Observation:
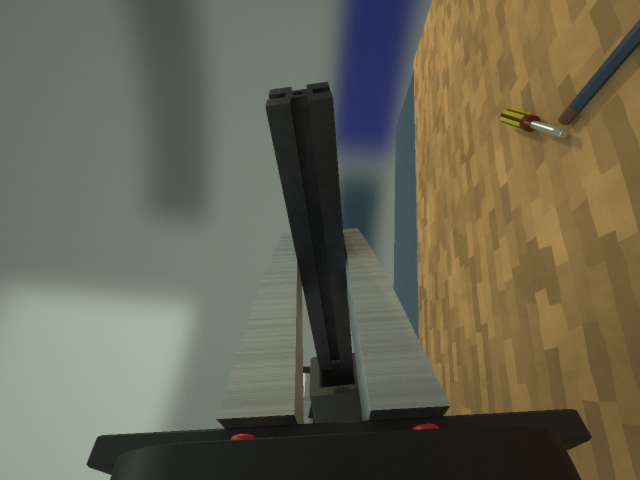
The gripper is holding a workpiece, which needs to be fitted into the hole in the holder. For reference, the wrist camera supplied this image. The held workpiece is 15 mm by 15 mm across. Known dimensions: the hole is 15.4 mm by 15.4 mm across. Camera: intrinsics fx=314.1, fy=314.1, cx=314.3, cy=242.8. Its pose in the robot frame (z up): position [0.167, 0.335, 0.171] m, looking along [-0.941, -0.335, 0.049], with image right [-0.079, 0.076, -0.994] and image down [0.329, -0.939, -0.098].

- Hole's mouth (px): (337,372)
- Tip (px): (335,353)
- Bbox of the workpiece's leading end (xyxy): [318, 338, 353, 370]
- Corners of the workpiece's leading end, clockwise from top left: (318,341), (349,338), (353,367), (319,370)
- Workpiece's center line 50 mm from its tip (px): (324,278)
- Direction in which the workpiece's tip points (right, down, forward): [0.12, 0.77, 0.63]
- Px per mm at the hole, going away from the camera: 1.5
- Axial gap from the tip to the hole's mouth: 10.5 mm
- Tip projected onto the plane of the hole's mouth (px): (337,372)
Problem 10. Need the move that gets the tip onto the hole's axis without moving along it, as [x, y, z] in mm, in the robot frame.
[0.0, 0.0, 0.1]
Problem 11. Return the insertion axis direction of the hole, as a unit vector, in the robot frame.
[0.01, -0.98, -0.21]
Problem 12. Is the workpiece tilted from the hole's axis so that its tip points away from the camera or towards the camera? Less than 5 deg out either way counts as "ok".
Away
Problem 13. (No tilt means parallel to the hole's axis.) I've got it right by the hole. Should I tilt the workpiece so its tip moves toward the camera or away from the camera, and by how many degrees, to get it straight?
Tip toward the camera, 21°
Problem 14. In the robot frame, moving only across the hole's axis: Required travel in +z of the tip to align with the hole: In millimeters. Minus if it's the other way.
0.1
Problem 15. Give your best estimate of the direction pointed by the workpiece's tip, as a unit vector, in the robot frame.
[-0.35, -0.92, -0.16]
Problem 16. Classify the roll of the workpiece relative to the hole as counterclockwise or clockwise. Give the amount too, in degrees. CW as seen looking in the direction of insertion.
0 deg
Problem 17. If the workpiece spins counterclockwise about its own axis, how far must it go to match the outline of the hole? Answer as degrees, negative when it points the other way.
0
